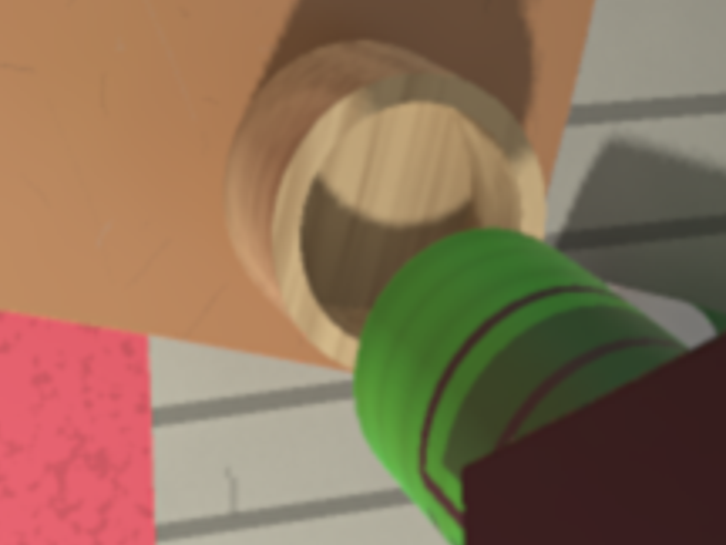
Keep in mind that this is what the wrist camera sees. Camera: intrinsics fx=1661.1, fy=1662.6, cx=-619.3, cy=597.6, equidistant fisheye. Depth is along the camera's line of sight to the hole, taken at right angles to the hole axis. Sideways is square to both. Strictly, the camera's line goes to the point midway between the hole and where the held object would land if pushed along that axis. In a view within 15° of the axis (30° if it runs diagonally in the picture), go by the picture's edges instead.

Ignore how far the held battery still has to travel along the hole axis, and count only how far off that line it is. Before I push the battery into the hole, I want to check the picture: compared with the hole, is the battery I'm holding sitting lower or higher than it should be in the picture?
lower
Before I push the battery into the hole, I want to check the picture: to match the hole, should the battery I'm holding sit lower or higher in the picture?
higher
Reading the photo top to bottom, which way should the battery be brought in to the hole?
Toward the top
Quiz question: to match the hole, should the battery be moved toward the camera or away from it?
Away from it
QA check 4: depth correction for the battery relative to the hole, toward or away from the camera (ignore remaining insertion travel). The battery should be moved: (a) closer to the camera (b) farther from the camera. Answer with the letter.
b
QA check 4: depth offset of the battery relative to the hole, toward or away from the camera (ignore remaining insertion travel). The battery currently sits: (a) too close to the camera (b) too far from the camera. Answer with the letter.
a
